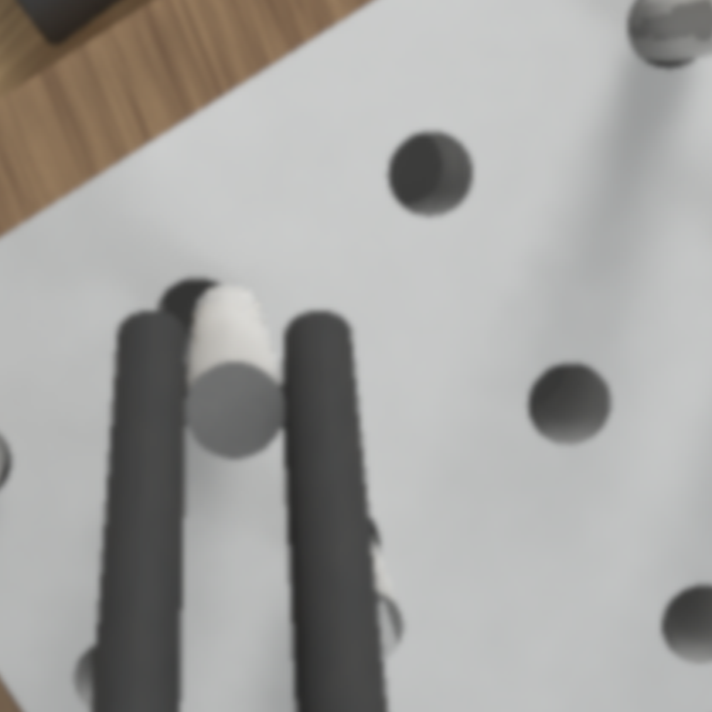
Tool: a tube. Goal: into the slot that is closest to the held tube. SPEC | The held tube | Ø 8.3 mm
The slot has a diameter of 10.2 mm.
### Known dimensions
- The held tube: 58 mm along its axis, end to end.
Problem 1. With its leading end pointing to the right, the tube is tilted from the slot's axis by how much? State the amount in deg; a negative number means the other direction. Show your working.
Leading end at (228, 318)
50 mm back along its center line: (233, 394)
If it were straight, that would be at (233, 394)
The difference has a component of 0.0 px to the left
At about 11.5 px/mm, that's 0.0 / 11.5 = 0.0 mm
Its rear end leans asin(0.0 / 50) = 0° that way
Answer: 0
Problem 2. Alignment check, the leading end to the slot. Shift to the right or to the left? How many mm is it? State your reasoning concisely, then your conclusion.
Leading end at (228, 318), slot at (197, 319)
Gap along the axis ≈ 2.0 mm
Pushed straight in, it lands at (228, 316)
Its miss has a component of 31.7 px to the right
Scale that way ≈ 8.39 px/mm
Offset = 31.7 / 8.39 = 3.8 mm
Answer: left, 3.8 mm
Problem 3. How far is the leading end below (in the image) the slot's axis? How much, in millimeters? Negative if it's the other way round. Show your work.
Leading end at (228, 318), slot at (197, 319)
Gap along the axis ≈ 2.0 mm
Pushed straight in, it lands at (228, 316)
Its miss has a component of 3.1 px toward the top of the picture
Scale that way ≈ 8.32 px/mm
Offset = 3.1 / 8.32 = 0.4 mm
Answer: -0.4
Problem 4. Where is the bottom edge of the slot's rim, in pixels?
(197, 361)
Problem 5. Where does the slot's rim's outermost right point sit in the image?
(239, 319)
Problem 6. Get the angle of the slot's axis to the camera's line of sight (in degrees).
8°
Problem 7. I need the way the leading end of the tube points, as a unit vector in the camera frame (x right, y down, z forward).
[0.00, -0.15, 0.99]
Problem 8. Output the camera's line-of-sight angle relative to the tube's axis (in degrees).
8°
